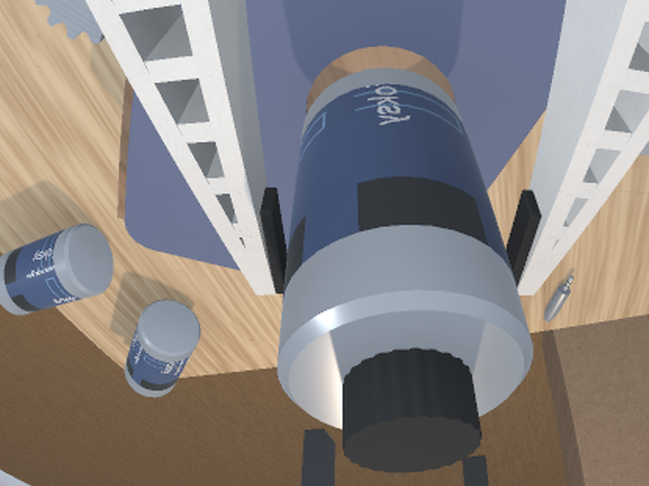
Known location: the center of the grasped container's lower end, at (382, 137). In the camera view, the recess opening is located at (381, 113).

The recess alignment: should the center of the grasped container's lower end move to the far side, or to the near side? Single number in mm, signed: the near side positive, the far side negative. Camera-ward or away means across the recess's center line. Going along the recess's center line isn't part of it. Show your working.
Leading end at (382, 137), recess at (381, 113)
Gap along the axis ≈ 16.2 mm
Pushed straight in, it lands at (381, 108)
Its miss has a component of 5.1 px to the near side
Scale that way ≈ 2.71 px/mm
Offset = 5.1 / 2.71 = 1.9 mm
Final answer: -1.9

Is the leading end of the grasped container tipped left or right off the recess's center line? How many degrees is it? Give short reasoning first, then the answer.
Leading end at (382, 137)
50 mm back along its center line: (395, 262)
If it were straight, that would be at (388, 270)
The difference has a component of 7.7 px right
At about 4.73 px/mm, that's 7.7 / 4.73 = 1.6 mm
Its rear end leans asin(1.6 / 50) = 2° that way, so its leading end points left
Final answer: 2 deg left

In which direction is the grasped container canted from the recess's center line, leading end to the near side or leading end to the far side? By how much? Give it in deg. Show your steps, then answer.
Leading end at (382, 137)
50 mm back along its center line: (395, 262)
If it were straight, that would be at (388, 270)
The difference has a component of 7.6 px to the near side
At about 3.11 px/mm, that's 7.6 / 3.11 = 2.4 mm
Its rear end leans asin(2.4 / 50) = 3° that way, so its leading end points to the far side
Final answer: 3 deg to the far side
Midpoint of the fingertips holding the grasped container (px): (396, 281)
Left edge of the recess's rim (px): (306, 117)
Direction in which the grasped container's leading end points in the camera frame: [-0.03, -0.77, 0.64]
